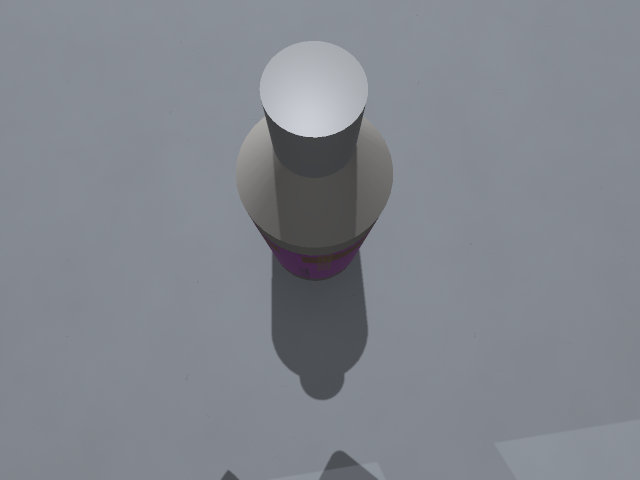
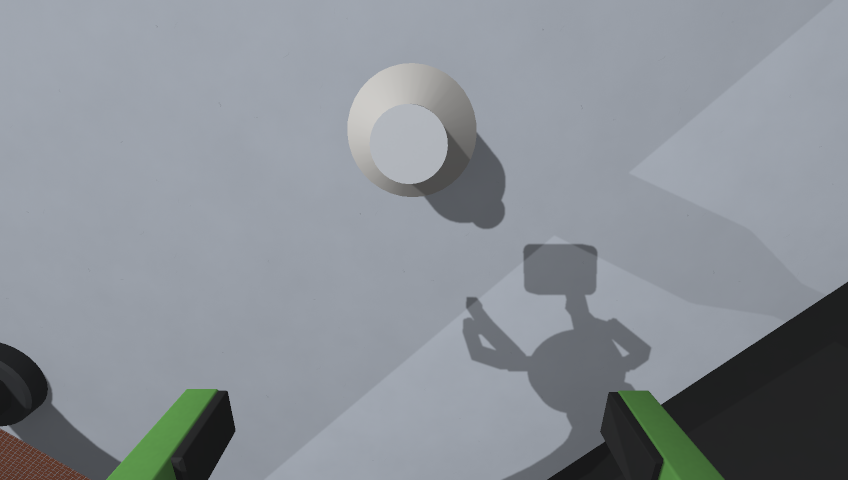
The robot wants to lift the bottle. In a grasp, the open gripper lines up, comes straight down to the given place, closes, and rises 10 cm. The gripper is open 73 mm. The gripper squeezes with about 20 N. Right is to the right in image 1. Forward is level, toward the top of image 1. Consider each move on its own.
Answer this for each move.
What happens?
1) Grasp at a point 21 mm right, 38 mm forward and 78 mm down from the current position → The fingers miss it, and close on air.
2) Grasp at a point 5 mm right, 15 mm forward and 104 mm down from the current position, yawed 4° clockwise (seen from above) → The fingers miss it, and close on air.
